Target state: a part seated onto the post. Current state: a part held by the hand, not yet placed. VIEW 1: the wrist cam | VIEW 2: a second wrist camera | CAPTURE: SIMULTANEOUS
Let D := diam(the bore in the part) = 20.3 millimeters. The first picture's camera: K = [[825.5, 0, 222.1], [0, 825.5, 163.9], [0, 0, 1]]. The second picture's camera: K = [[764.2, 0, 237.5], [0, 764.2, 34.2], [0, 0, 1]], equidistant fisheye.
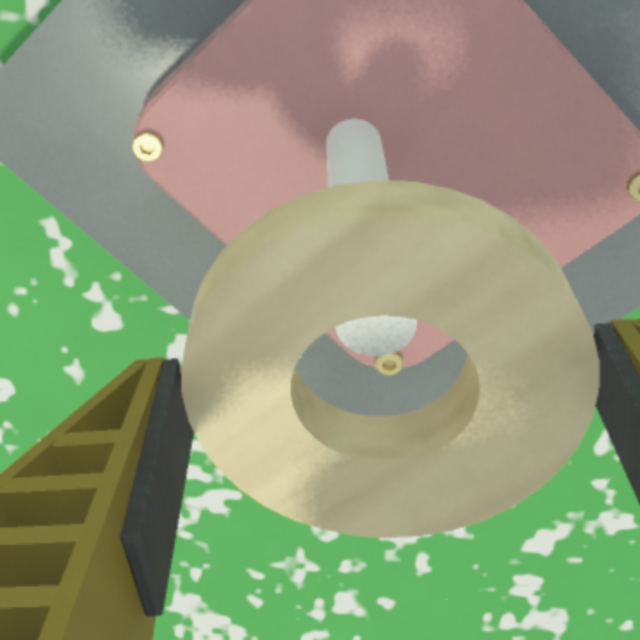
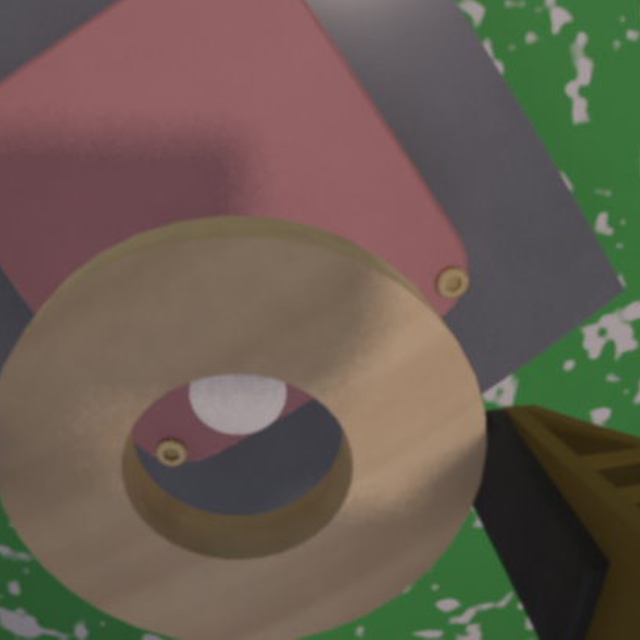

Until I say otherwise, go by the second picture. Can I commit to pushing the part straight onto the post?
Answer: Yes. It's lined up and straight, so push it straight on.
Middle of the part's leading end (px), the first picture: (378, 349)
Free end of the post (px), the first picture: (375, 324)
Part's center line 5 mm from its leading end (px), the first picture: (382, 377)
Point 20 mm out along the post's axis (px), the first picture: (390, 442)
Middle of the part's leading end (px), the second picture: (237, 433)
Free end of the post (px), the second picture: (237, 394)
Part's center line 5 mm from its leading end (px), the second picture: (237, 460)
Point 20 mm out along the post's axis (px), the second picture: (237, 500)
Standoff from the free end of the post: 6.5 mm
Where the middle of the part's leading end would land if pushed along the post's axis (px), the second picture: (237, 404)
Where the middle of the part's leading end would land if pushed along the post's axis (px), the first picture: (374, 316)

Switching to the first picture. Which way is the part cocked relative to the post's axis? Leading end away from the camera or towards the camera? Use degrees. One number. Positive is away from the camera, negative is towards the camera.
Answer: 0

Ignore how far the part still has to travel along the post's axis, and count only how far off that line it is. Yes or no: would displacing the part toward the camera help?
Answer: No

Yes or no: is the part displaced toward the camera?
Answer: Yes
